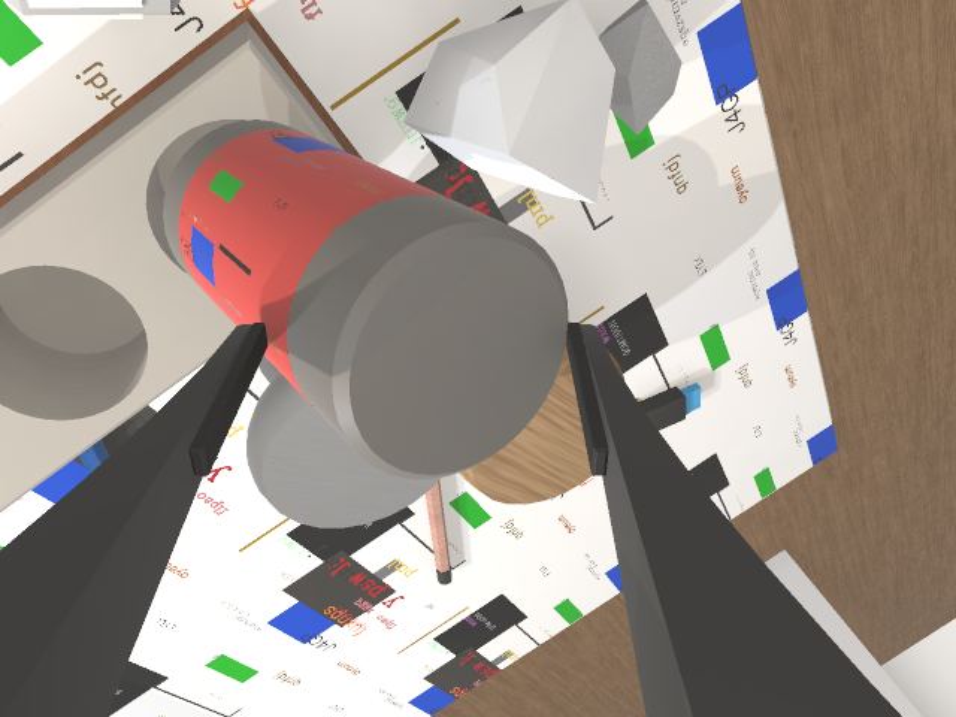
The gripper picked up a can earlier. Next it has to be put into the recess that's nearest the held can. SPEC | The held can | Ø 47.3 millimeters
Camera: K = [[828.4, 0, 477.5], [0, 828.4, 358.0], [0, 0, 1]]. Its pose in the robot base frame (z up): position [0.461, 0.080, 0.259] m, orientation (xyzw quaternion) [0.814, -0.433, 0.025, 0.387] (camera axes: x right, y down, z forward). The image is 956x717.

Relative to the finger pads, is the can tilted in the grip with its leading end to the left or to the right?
Left

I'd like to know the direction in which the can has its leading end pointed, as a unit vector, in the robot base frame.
[-0.29, 0.01, -0.96]

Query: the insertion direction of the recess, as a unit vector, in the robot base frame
[-0.08, -0.23, -0.97]

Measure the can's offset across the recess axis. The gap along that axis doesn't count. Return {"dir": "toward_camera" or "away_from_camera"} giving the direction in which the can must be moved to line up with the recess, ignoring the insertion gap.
{"dir": "away_from_camera"}

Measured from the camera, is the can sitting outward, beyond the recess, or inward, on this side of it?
Inward

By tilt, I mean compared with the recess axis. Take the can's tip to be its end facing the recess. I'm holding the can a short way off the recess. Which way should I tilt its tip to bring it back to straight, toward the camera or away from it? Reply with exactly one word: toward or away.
toward

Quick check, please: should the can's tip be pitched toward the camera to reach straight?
Yes

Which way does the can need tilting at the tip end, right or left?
Right

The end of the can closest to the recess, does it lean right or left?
It leans left.

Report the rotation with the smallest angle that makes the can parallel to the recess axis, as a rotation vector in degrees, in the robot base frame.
[-13, -12, 4]

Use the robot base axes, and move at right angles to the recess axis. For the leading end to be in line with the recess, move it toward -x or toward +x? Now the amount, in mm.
4.4 mm -x

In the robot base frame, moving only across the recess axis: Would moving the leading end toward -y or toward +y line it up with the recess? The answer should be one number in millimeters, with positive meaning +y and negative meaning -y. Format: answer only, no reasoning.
1.3
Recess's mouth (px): [240, 208]
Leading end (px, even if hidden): [254, 211]
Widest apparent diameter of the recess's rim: 184 px
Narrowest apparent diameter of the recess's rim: 169 px
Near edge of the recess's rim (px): [234, 119]
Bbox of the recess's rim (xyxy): [146, 119, 329, 290]
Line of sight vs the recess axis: 18°
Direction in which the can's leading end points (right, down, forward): [-0.55, -0.38, 0.75]
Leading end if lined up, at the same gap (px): [241, 221]
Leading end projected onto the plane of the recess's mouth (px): [253, 198]
